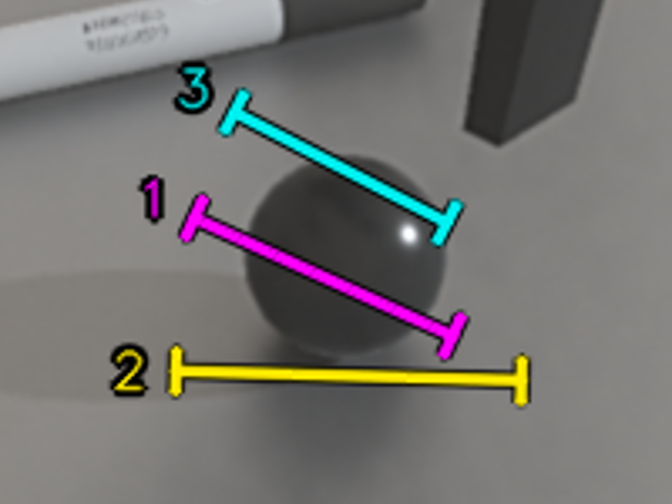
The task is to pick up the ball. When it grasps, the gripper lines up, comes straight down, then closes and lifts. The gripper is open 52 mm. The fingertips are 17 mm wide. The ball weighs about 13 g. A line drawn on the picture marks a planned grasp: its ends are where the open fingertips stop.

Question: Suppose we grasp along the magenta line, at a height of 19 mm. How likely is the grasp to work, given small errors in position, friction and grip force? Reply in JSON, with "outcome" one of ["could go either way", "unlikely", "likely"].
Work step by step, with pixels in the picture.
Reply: Open fingertips: [194, 218] and [452, 335]
Way in: clear.
The fingers overlap it by 16 mm from their tips.
Width at the pads: 34 mm
Once gripped, the pads press on it about 10° from head-on.
Weight: about 13 g
Center of mass: [344, 256], 8 mm horizontally from the middle of where it's gripped
The pads can hold that.
Answer: {"outcome": "likely"}
